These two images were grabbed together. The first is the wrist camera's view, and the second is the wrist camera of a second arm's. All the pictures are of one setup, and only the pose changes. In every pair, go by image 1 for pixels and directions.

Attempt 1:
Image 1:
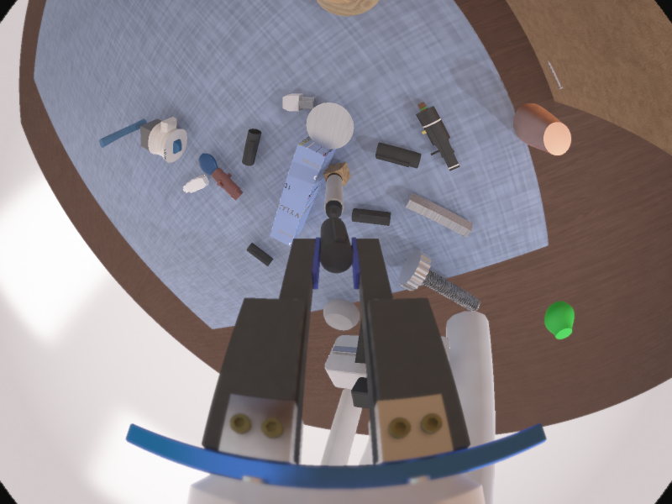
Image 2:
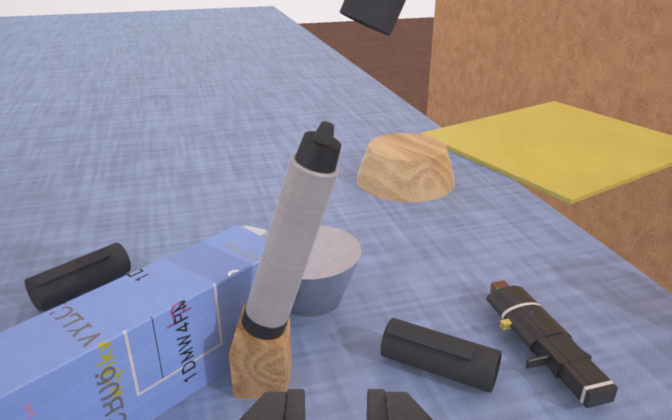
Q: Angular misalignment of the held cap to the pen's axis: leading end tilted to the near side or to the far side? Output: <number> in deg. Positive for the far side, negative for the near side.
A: 12
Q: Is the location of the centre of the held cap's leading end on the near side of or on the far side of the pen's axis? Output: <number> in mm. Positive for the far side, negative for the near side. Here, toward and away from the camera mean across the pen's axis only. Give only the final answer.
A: -5.1
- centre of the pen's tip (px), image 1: (333, 215)

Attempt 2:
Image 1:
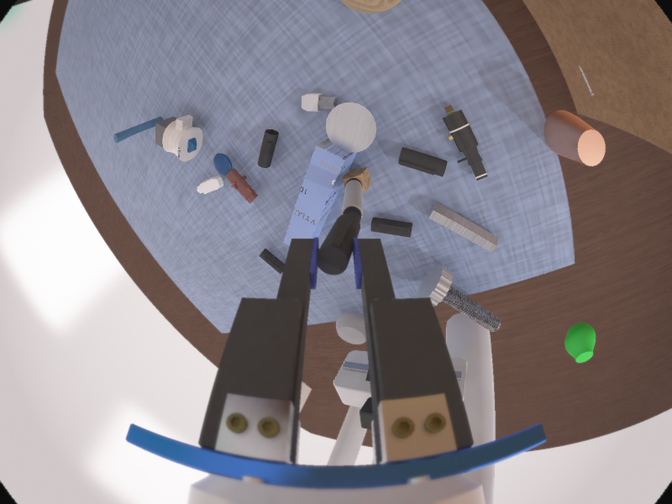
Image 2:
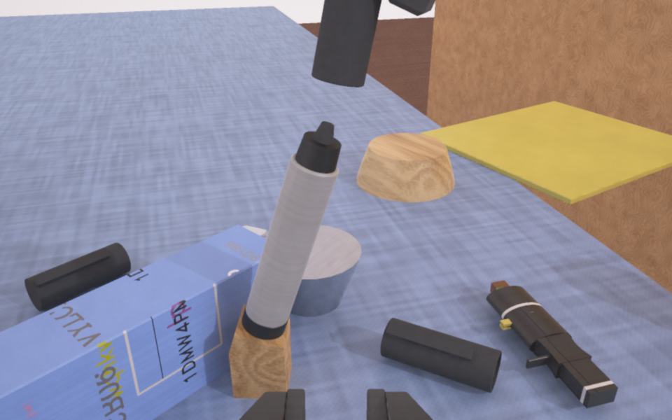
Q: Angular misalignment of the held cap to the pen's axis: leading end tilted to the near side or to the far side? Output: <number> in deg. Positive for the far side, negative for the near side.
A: 4
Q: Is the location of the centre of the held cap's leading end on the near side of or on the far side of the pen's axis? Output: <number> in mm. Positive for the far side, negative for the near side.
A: -3.9
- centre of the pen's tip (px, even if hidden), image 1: (351, 222)

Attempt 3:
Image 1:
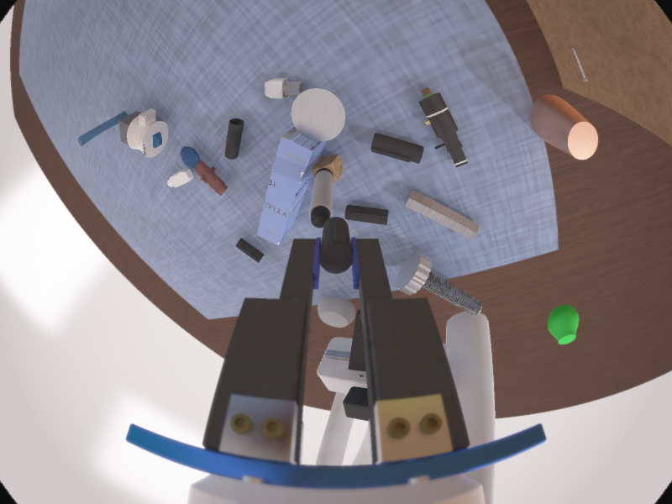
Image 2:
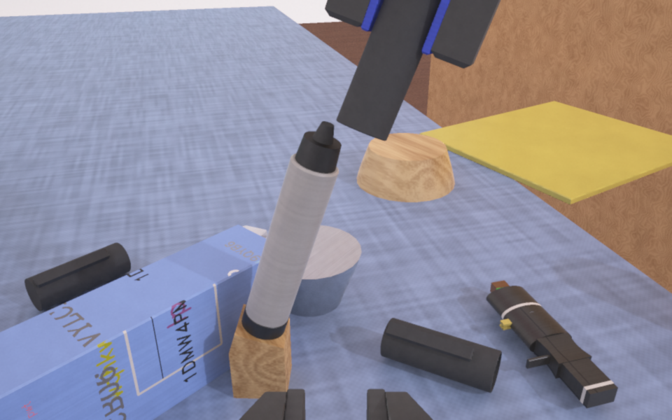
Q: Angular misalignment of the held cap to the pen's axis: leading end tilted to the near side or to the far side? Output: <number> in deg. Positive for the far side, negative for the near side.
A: 16
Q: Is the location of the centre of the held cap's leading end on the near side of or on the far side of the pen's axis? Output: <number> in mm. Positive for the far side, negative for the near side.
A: 0.6
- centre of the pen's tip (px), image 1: (319, 225)

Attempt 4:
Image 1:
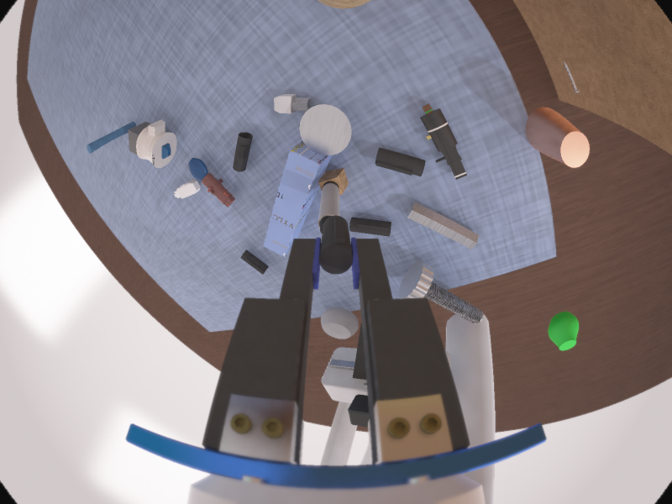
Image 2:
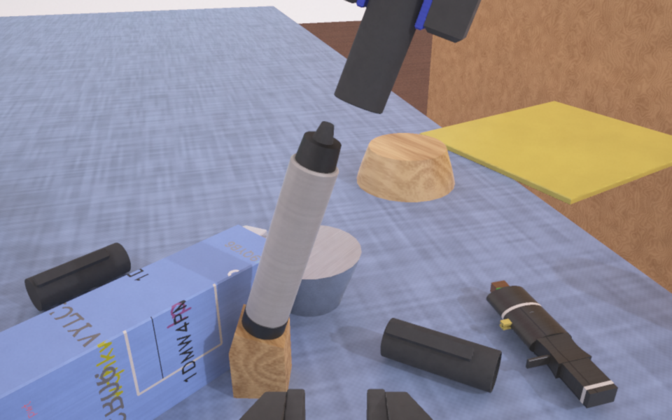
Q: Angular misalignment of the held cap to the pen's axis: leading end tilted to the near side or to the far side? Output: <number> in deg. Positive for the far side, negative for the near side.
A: 10
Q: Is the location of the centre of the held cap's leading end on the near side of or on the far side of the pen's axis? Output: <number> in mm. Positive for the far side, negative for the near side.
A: -8.7
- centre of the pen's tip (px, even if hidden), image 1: (328, 233)

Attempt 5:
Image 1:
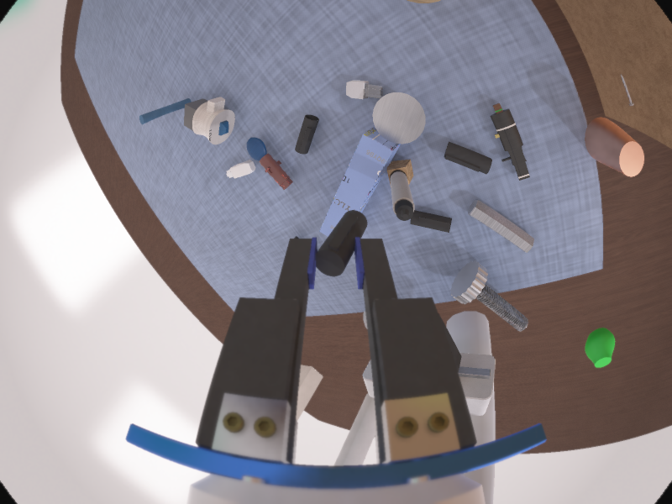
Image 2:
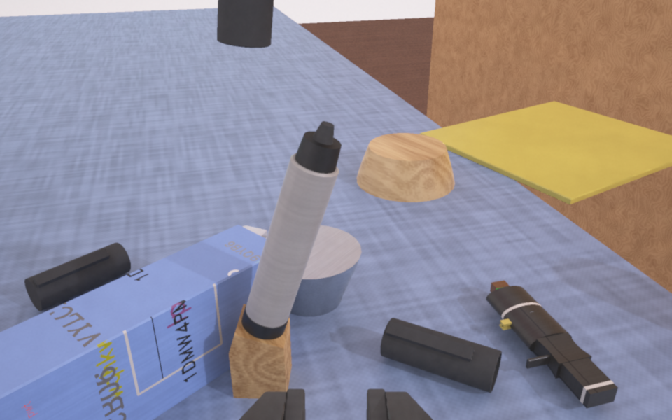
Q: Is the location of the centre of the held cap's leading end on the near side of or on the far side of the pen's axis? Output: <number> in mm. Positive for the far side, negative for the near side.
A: -2.7
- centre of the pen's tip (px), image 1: (405, 216)
